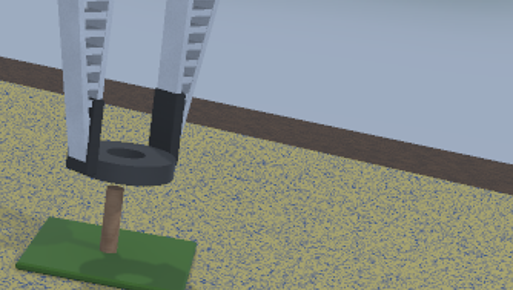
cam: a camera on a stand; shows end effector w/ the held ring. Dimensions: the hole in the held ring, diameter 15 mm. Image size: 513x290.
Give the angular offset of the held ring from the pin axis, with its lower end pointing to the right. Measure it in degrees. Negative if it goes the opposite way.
0
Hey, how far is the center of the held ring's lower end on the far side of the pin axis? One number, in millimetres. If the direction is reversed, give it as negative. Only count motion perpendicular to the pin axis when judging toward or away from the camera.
-2.5
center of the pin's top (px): (115, 187)
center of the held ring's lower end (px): (123, 172)
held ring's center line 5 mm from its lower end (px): (125, 159)
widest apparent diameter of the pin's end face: 18 px
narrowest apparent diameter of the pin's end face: 5 px
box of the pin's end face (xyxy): [106, 185, 124, 190]
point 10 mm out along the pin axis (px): (118, 162)
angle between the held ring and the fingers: 0°
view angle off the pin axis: 75°
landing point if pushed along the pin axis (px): (121, 190)
